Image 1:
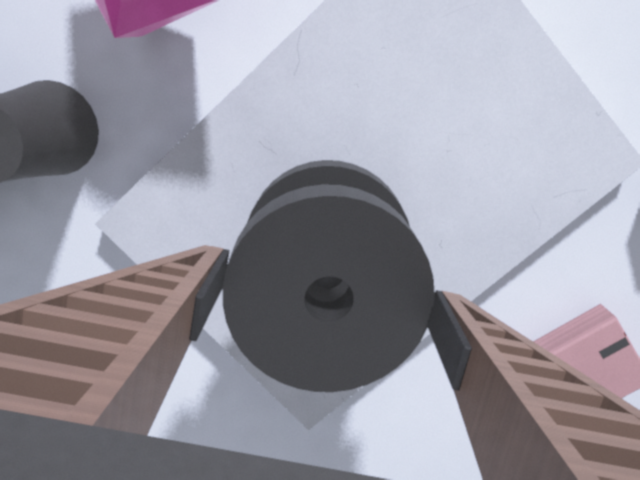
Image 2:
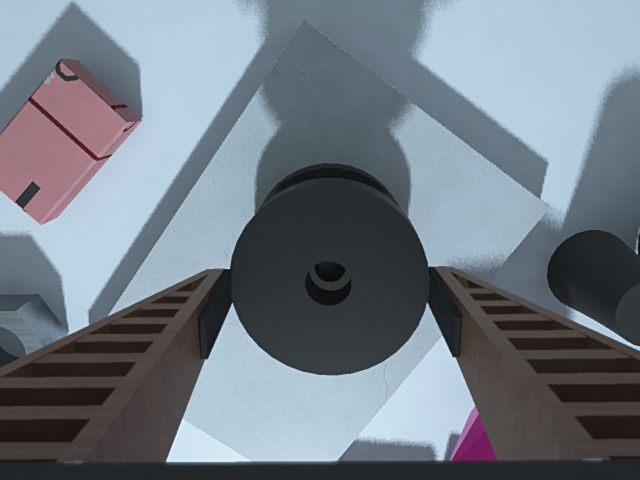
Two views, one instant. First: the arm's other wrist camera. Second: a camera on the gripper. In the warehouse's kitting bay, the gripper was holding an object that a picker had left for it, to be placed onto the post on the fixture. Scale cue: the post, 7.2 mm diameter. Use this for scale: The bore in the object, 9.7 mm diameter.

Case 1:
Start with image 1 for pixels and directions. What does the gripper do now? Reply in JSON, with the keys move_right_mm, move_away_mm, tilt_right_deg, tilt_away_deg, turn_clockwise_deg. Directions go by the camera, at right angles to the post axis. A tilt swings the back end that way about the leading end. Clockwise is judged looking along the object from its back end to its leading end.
{"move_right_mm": 0.2, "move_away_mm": -0.5, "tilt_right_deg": -3, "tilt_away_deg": -2, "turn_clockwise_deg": 0}
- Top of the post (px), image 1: [327, 273]
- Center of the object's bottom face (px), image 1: [326, 280]
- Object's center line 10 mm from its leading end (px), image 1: [329, 299]
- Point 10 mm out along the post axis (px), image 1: [327, 289]
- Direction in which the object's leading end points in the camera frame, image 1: [-0.04, -0.30, 0.95]
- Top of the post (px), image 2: [330, 267]
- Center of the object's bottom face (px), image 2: [330, 269]
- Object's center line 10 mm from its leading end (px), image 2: [328, 283]
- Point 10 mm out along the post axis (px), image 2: [330, 281]
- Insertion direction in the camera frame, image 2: [0.01, -0.25, 0.97]
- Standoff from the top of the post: 3.4 mm
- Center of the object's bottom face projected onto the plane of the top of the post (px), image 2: [330, 265]
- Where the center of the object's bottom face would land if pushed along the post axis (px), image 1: [326, 275]
